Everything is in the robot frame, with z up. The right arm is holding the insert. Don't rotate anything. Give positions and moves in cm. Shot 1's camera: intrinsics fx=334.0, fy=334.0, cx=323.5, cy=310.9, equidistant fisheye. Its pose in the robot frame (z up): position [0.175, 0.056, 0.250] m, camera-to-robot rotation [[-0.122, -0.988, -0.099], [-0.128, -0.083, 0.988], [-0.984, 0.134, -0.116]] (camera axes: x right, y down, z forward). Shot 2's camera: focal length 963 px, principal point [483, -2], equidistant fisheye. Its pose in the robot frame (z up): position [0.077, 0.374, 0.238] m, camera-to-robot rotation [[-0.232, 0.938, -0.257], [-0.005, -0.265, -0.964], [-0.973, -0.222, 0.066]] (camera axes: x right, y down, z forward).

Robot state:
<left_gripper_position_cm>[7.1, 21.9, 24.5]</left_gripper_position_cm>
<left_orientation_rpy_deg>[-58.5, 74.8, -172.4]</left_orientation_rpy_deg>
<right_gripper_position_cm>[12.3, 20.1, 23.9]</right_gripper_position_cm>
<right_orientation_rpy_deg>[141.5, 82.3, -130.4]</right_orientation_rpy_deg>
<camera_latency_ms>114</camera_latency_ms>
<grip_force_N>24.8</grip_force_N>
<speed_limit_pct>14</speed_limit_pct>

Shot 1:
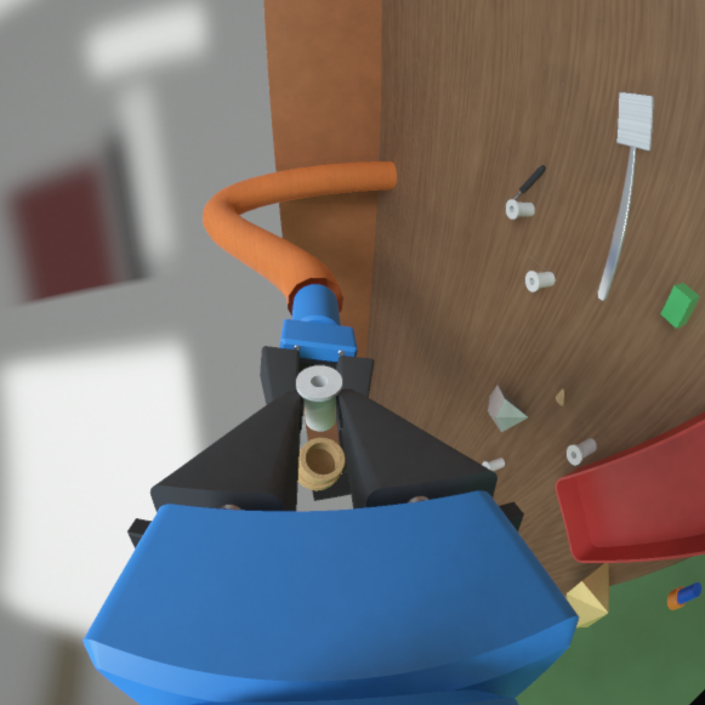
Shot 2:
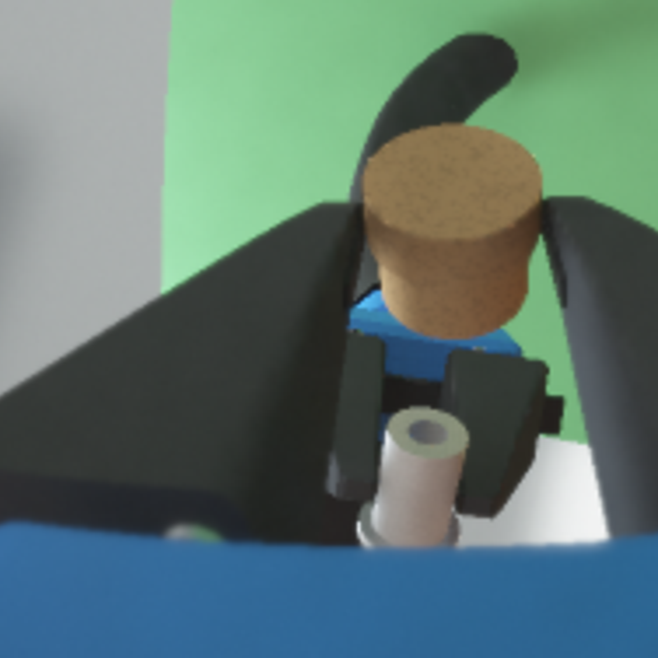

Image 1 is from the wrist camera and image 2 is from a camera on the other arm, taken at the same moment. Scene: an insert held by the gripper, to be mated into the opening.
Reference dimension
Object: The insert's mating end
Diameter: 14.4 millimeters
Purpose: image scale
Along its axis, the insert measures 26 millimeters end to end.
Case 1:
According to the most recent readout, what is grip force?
24.8 N
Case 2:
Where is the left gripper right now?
[7.1, 21.9, 24.5]
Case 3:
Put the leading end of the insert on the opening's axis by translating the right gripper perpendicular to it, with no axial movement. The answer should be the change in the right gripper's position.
[-1.0, -0.9, -0.3]
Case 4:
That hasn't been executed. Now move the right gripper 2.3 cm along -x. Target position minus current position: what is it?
[-2.3, 0.0, 0.0]
